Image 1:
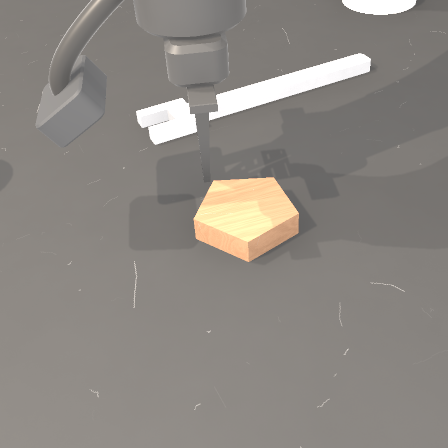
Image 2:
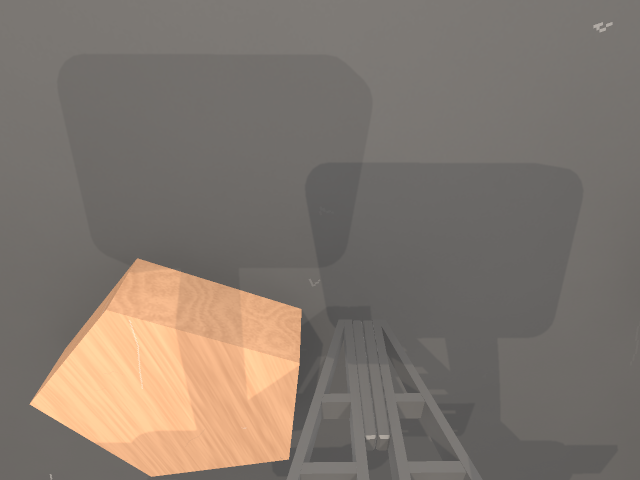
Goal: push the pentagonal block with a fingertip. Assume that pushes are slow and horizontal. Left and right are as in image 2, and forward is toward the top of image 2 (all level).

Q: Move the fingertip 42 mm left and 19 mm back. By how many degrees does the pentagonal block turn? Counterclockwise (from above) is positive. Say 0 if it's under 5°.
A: 8
